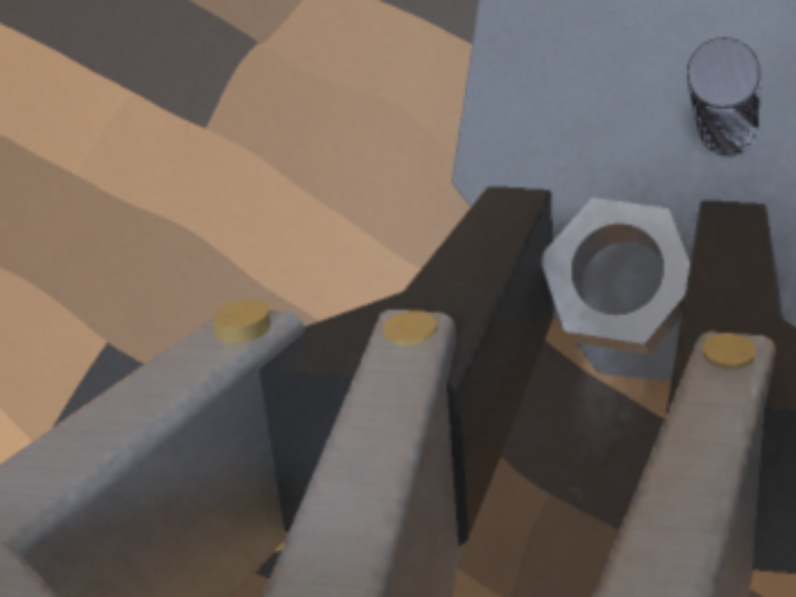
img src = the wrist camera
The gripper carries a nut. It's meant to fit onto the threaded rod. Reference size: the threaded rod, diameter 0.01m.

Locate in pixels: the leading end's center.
[625, 284]

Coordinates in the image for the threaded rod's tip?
[723, 72]

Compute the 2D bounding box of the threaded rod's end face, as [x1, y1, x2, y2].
[687, 37, 760, 107]

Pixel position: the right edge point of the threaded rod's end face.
[760, 71]

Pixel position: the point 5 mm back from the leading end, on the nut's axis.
[620, 275]

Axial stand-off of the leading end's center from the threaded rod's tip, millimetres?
1.4 mm

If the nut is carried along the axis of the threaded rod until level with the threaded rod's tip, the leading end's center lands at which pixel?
[626, 285]

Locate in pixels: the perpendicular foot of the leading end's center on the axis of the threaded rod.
[723, 69]

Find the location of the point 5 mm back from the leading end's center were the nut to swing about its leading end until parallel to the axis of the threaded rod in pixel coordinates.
[620, 281]

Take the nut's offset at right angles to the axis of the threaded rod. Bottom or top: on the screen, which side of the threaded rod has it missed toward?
bottom

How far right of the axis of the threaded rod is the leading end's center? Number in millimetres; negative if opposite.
-12.2

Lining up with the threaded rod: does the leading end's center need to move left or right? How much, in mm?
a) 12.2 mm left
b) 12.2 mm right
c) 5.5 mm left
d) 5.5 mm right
b

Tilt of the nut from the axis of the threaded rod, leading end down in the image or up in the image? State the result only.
Down

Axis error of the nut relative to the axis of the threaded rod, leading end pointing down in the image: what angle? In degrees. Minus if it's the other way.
8.8
